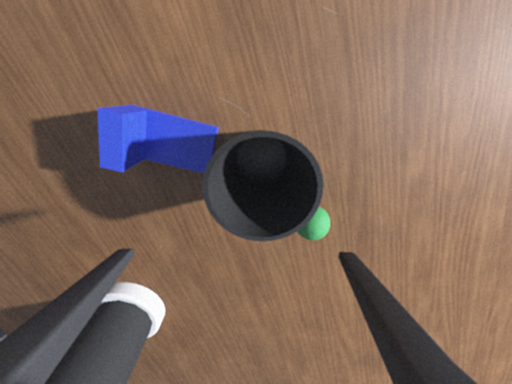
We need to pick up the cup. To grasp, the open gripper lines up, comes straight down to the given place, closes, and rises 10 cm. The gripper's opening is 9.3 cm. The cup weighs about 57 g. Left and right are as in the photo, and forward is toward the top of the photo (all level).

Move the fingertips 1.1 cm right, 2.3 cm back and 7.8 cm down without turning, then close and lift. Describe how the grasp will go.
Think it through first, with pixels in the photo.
Open fingertips: (203, 211) and (317, 213)
Their height above the table: 5.0 cm
Way in: clear.
The fingers overlap it by 2.9 cm from their tips.
They meet a corner or a slope.
That's too steep for friction to hold.
Answer: It slips out as the fingers close.
